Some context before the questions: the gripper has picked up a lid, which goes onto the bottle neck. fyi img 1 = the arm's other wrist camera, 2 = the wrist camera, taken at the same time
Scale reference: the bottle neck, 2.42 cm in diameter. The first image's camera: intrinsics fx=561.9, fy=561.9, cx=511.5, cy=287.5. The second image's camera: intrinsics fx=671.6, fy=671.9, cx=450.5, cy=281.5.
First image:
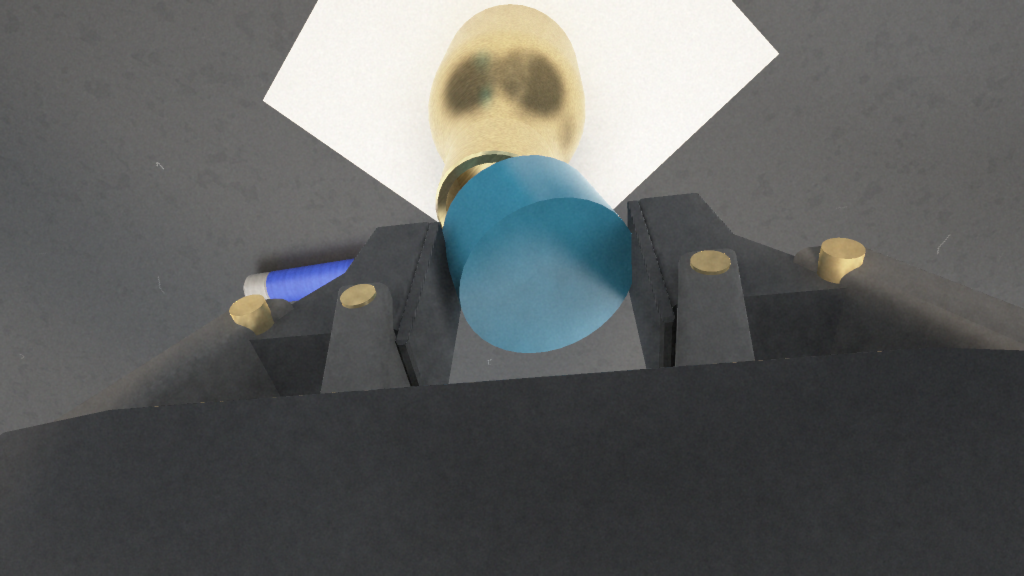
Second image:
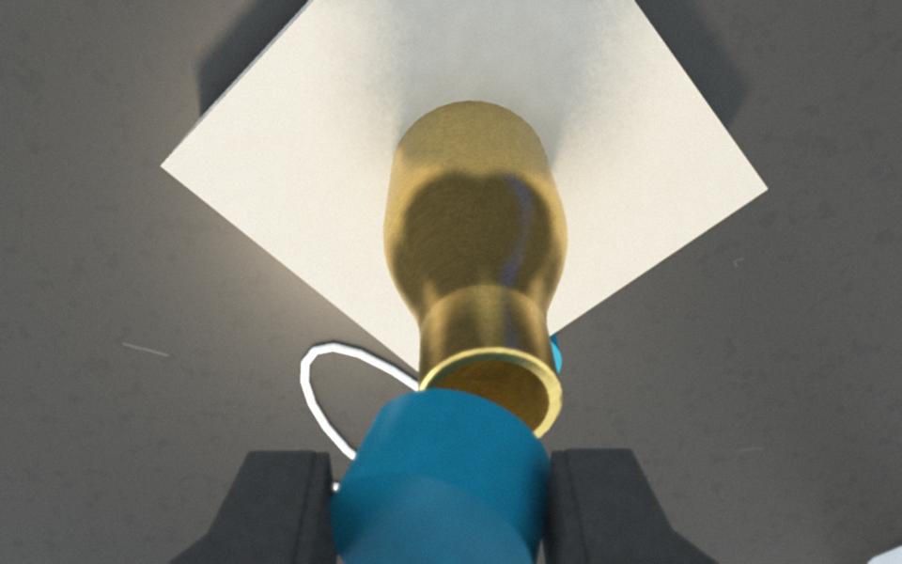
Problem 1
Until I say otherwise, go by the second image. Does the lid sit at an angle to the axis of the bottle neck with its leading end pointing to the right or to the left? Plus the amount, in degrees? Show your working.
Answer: Leading end at [458, 461]
10 mm back along its center line: [439, 513]
If it were straight, that would be at [460, 516]
The difference has a component of 20.3 px to the left
At about 7.1 px/mm, that's 20.3 / 7.1 = 2.9 mm
Its rear end leans asin(2.9 / 10) = 17° that way, so its leading end points to the right
=> 17° right
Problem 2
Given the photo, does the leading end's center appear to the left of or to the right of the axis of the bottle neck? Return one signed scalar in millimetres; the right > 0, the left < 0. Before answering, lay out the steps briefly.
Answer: Leading end at [458, 461], bottle neck at [489, 405]
Gap along the axis ≈ 10.9 mm
Pushed straight on, it lands at [457, 410]
Its miss has a component of 33.0 px to the left
Scale that way ≈ 6.02 px/mm
Offset = 33.0 / 6.02 = 5.5 mm
=> -5.5
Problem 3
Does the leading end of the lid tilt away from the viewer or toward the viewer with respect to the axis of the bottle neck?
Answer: away
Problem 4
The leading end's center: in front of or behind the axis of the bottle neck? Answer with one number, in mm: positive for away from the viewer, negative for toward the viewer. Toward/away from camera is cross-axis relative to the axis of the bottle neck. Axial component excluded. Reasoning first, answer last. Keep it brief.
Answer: The second image: leading end at [458, 461], bottle neck at [489, 405]
The first image: leading end at [522, 231], bottle neck at [496, 209]
Let g be the gap along the axis, d the offset away from the second image's camera, and s the offset to the right in the second image
s ≈ -5.5 mm
In the second image it looks 7.9 mm out along the axis: 0.7 g + 0.71 d + 0.02 s = 7.9
In the first image it looks 3.3 mm out along the axis: 0.48 g - 0.83 d + 0.28 s = 3.3
Solving: g = 10.9 mm, d = 0.5 mm
=> 0.5
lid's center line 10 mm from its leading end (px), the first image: [538, 260]
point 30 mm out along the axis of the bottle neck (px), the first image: [485, 303]
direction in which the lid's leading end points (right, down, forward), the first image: [-0.26, -0.56, 0.79]
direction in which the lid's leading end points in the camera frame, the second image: [0.27, -0.51, 0.81]
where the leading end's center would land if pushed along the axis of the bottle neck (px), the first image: [523, 202]
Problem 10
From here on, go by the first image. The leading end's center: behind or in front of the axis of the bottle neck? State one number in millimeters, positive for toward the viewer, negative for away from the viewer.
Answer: 2.0
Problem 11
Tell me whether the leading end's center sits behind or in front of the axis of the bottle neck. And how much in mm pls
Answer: 2.0 mm in front
